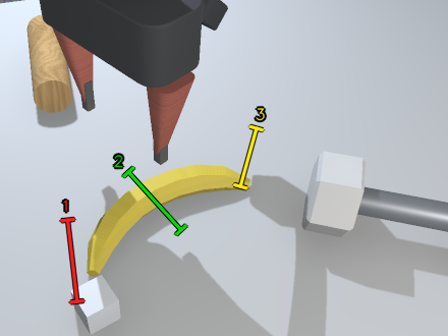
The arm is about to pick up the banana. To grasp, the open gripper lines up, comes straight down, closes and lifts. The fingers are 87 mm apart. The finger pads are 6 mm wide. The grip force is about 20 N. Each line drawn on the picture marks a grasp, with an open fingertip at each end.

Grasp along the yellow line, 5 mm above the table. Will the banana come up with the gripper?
No.
